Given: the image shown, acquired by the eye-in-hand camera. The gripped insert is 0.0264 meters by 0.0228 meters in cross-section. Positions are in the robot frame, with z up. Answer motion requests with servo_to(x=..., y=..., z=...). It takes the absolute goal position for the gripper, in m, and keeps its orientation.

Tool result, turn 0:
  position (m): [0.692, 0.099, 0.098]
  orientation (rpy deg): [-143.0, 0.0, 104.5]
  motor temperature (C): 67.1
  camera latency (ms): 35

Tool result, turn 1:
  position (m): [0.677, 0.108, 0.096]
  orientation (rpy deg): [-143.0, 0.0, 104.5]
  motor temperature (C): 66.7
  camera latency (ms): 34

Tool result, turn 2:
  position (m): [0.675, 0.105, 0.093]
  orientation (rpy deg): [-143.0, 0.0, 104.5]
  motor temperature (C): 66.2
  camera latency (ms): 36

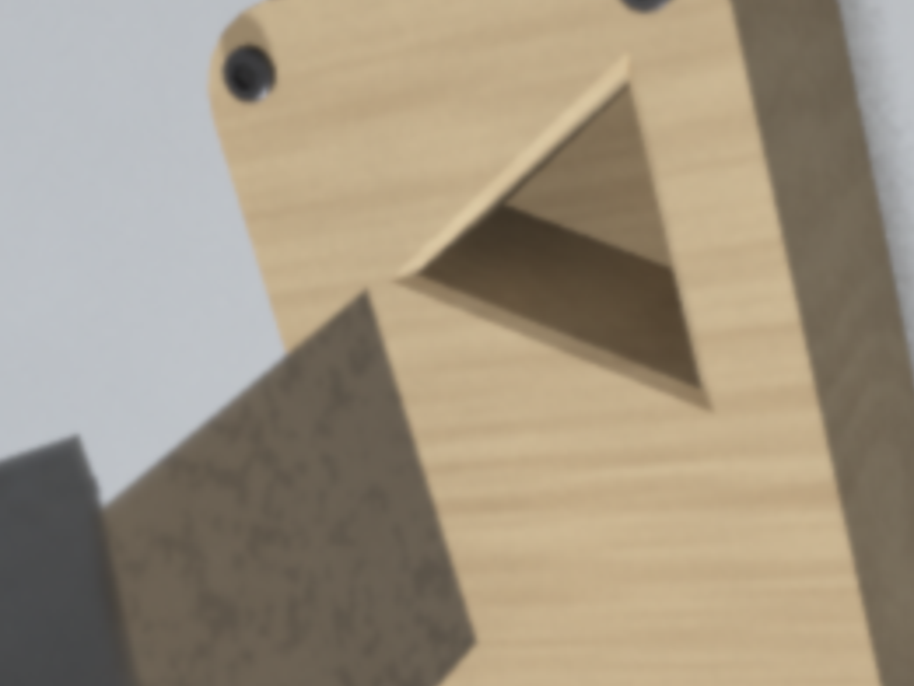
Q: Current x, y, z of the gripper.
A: [0.675, 0.105, 0.093]

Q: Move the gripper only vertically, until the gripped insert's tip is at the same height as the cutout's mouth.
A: servo_to(x=0.675, y=0.105, z=0.052)
